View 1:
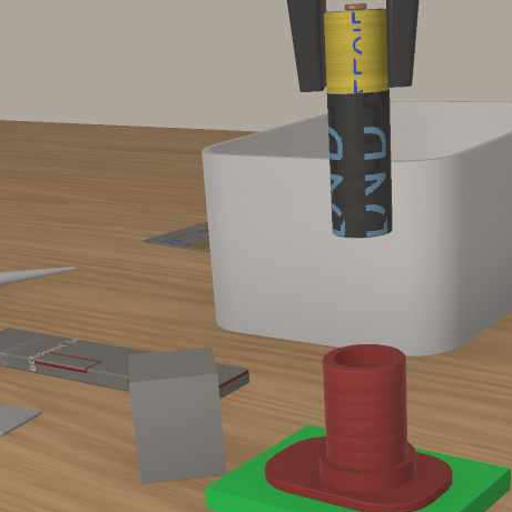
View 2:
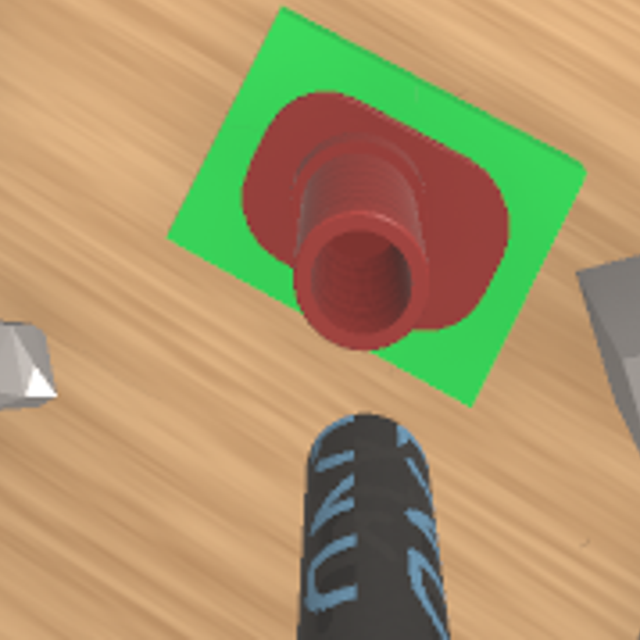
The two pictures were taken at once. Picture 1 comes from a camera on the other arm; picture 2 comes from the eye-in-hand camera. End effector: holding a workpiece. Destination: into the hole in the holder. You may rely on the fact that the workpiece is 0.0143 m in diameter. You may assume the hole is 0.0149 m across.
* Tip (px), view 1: (362, 232)
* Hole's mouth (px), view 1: (363, 356)
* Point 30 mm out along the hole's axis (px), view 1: (359, 234)
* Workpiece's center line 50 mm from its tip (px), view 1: (355, 10)
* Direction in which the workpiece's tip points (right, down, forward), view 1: [0.06, 0.94, 0.35]
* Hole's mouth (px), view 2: (361, 282)
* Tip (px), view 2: (367, 473)
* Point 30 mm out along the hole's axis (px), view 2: (365, 407)
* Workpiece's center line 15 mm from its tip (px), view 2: (371, 581)
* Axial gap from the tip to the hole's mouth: 28.5 mm
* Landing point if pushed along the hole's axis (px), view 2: (362, 339)
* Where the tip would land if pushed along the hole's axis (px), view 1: (365, 345)
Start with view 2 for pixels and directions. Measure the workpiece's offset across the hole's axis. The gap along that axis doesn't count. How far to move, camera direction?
8.2 mm toward the camera.
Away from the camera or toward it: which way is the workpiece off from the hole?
away
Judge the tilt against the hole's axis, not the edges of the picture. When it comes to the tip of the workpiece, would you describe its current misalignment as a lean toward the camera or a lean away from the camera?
Toward
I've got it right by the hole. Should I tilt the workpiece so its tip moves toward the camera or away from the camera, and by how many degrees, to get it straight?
Tip away from the camera, 2°
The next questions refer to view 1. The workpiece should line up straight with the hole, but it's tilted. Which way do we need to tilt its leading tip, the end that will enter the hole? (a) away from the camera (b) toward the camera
a
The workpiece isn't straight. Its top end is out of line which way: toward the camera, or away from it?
away
